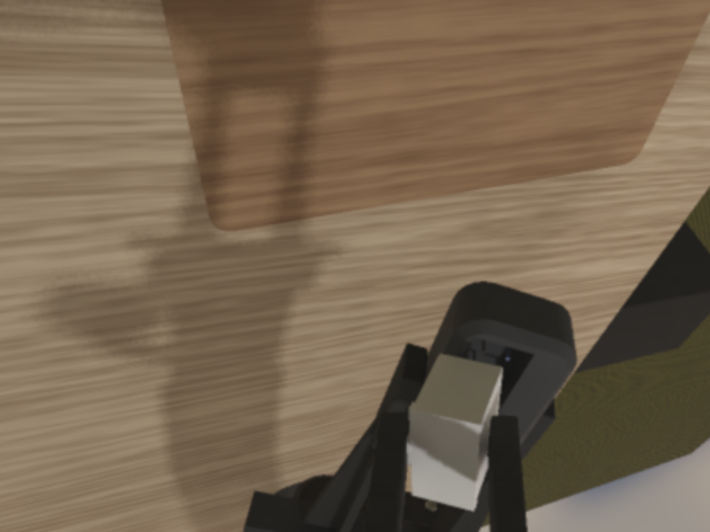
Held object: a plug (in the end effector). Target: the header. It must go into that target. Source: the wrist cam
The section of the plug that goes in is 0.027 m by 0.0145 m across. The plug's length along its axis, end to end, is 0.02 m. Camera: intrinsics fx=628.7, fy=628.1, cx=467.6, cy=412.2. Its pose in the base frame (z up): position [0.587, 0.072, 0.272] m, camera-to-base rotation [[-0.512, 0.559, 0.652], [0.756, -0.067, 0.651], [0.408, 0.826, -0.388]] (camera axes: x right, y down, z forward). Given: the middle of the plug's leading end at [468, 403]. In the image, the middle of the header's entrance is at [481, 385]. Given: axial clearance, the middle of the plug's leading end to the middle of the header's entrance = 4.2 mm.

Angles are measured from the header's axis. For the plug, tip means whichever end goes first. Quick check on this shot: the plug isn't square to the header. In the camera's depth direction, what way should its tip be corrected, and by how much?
Toward the camera, 5°

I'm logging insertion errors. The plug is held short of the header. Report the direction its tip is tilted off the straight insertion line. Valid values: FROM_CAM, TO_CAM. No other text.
FROM_CAM

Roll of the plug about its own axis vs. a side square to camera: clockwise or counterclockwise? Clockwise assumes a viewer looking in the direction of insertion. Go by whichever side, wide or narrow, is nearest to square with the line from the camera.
Counterclockwise
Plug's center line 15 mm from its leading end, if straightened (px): [467, 453]
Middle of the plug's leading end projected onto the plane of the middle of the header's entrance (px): [469, 390]
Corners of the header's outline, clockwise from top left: [472, 336], [534, 354], [489, 426], [433, 412]

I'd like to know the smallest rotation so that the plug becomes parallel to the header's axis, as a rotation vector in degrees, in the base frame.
[-15, -4, -2]

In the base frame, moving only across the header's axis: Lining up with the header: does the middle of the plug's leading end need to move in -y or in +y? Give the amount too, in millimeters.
+y, 1.4 mm

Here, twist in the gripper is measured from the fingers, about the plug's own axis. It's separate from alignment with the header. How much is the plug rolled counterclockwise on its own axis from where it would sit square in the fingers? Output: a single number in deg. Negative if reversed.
0

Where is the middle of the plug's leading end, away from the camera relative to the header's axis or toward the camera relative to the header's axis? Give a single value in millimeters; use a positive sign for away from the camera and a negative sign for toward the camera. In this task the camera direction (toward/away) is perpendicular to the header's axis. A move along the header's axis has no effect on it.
1.8
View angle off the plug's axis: 46°
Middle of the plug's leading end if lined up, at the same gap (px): [481, 398]

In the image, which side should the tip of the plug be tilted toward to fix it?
Left

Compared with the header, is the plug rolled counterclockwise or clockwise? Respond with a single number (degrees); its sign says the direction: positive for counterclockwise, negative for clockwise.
19

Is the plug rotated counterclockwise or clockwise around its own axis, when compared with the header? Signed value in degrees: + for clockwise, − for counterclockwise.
-19
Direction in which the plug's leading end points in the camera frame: [0.28, -0.67, 0.69]

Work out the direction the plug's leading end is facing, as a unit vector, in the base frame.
[-0.07, 0.70, -0.71]
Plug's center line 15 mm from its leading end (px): [450, 447]

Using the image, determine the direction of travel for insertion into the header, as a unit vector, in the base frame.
[0.00, 0.49, -0.87]
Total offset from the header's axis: 3.5 mm
